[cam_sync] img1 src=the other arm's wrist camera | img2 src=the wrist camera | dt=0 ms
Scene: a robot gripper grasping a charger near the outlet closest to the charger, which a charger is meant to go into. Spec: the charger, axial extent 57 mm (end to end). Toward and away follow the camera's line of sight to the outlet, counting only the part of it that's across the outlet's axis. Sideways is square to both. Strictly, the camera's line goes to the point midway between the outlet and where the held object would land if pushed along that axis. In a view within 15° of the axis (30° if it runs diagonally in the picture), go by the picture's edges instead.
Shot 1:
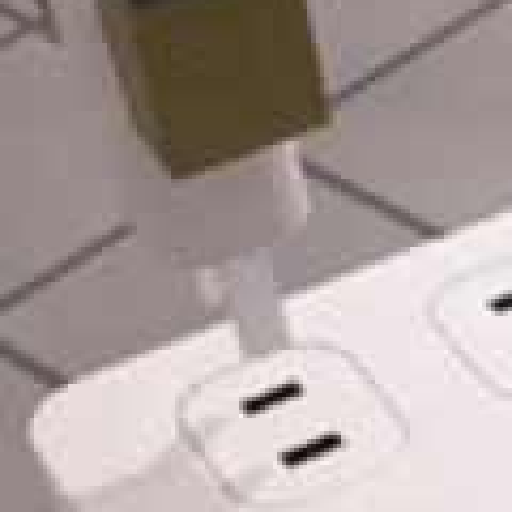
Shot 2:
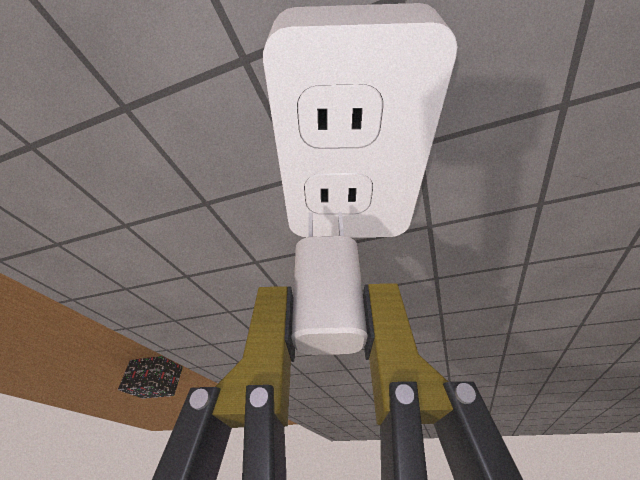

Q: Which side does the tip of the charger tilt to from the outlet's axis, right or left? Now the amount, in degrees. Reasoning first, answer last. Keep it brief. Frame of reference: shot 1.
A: Tip at [247, 324]
20 mm back along its center line: [211, 200]
If it were straight, that would be at [211, 197]
The difference has a component of 1.1 px left
At about 8.33 px/mm, that's 1.1 / 8.33 = 0.1 mm
Its rear end leans asin(0.1 / 20) = 0° that way
So: 0°
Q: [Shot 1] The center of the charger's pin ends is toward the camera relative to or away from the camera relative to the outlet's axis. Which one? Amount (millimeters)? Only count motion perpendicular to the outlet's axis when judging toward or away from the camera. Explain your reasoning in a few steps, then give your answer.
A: Shot 1: tip at [247, 324], outlet at [291, 423]
Shot 2: tip at [325, 216], outlet at [338, 195]
Let g be the gap along the axis, d the offset away from shot 1's camera, and s the offset to the right in shot 1
s ≈ -2.0 mm
In shot 1 it looks 13.6 mm out along the axis: 0.77 g + 0.63 d = 13.6
In shot 2 it looks -5.8 mm across the axis (right is positive): -0.96 d + 0.28 s = -5.8
Solving: g = 13.2 mm, d = 5.5 mm
So: 5.5 mm away
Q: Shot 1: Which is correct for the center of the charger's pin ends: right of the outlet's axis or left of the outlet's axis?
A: left
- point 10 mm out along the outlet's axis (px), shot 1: [275, 365]
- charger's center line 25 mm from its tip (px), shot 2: [326, 263]
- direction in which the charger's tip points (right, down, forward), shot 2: [-0.01, -0.77, 0.64]
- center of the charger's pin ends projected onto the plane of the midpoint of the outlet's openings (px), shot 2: [325, 196]
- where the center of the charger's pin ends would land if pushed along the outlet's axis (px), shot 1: [269, 401]
